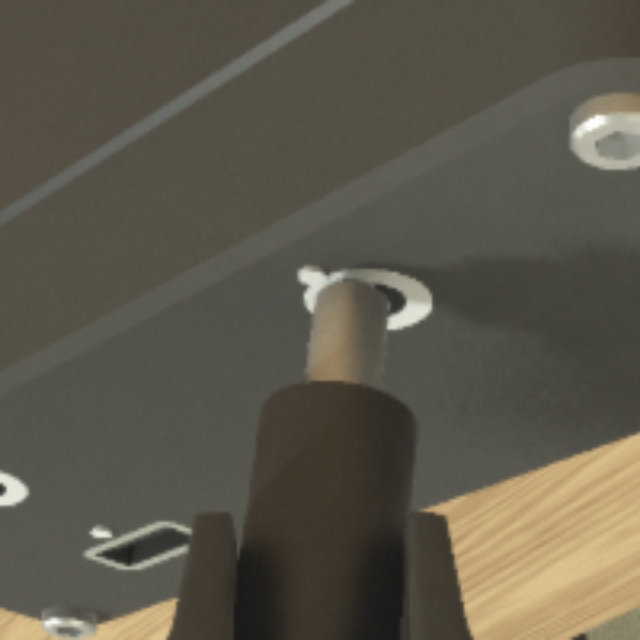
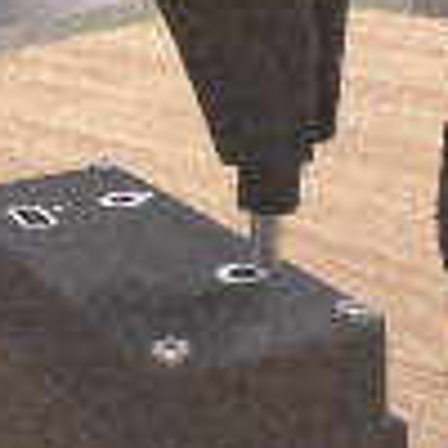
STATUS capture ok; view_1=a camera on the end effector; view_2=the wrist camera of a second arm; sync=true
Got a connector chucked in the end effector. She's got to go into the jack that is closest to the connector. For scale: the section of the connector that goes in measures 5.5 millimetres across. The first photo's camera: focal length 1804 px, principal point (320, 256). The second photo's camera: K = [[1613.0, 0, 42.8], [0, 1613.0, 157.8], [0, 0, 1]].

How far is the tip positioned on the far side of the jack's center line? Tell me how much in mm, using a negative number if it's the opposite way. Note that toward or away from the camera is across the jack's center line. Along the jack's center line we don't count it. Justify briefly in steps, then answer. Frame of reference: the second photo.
The second photo: tip at (263, 265), jack at (243, 272)
The first photo: tip at (353, 293), jack at (368, 300)
Let g be the gap along the axis, d the offset away from the second photo's camera, and s the offset to the right in the second photo
s ≈ 3.6 mm
In the second photo it looks 1.2 mm out along the axis: 0.94 g + 0.34 d = 1.2
In the first photo it looks -1.1 mm across the axis (right is positive): -0.94 d - 0.34 s = -1.1
Solving: g = 1.3 mm, d = -0.1 mm
Answer: -0.1

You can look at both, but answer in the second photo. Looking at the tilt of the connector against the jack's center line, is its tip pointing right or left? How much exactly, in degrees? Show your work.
Tip at (263, 265)
10 mm back along its center line: (266, 212)
If it were straight, that would be at (261, 212)
The difference has a component of 5.9 px right
At about 5.65 px/mm, that's 5.9 / 5.65 = 1.0 mm
Its rear end leans asin(1.0 / 10) = 6° that way, so its tip points left
Answer: 6° left

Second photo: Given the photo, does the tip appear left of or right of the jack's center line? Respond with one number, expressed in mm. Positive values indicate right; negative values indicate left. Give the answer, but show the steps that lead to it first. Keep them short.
Tip at (263, 265), jack at (243, 272)
Gap along the axis ≈ 1.3 mm
Pushed straight in, it lands at (263, 272)
Its miss has a component of 20.1 px right
Scale that way ≈ 5.58 px/mm
Offset = 20.1 / 5.58 = 3.6 mm
Answer: 3.6
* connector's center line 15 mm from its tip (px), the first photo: (333, 472)
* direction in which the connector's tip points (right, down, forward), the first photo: [0.10, -0.81, 0.57]
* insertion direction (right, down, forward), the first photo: [0.04, -0.86, 0.50]
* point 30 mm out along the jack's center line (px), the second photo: (236, 111)
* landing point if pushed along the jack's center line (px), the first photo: (354, 277)

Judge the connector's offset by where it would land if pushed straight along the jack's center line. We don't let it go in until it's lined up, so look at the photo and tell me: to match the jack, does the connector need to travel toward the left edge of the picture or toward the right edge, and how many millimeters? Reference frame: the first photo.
Toward the right edge, 1.1 mm

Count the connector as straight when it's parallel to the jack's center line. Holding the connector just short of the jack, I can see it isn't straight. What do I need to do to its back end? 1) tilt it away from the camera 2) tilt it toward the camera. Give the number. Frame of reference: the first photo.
1

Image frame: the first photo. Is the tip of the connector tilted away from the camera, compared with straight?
Yes
